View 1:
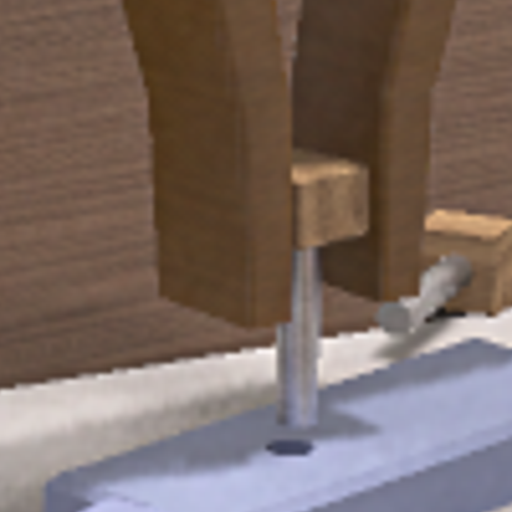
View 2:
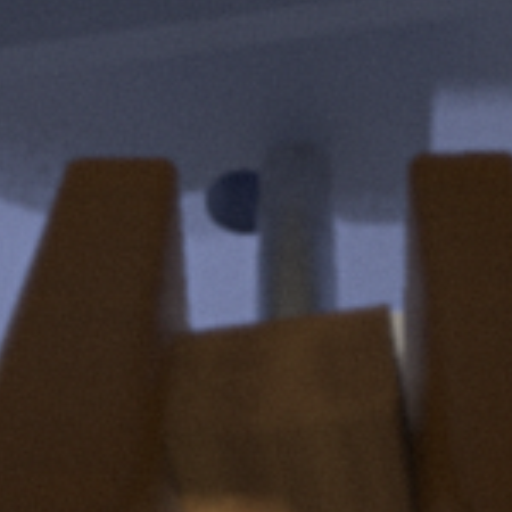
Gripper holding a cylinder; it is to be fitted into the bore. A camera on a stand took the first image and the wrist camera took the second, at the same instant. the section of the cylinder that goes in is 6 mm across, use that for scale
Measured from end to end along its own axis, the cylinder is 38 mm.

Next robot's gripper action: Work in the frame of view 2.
Tilt the cylinder's tail end 2° away from the camera, pivoting on its tip. Move the cylinder 4 mm left and 5 mm away from the camera. Then guide it straight in.

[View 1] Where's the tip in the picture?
(297, 421)

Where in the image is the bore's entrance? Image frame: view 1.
(290, 448)

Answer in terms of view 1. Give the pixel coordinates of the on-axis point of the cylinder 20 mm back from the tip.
(297, 285)

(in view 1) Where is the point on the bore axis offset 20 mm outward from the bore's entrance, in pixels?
(292, 313)

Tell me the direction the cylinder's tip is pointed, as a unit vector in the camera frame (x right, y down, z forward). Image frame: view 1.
[0.00, 0.96, 0.29]

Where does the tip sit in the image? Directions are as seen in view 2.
(296, 172)

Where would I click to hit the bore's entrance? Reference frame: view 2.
(245, 203)

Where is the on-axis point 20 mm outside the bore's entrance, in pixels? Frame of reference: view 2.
(232, 362)

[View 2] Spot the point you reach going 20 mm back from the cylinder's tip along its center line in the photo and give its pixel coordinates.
(296, 325)

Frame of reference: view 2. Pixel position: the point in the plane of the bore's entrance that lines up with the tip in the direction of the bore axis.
(296, 159)

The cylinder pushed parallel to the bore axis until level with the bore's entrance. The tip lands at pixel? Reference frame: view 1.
(296, 433)
